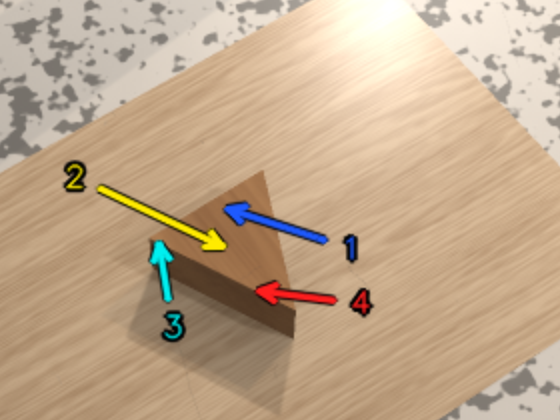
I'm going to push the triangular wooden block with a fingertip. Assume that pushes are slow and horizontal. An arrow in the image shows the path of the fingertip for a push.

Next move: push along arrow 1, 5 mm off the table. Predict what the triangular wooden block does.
It slides, and turns counterclockwise by about 40° (seen from above).
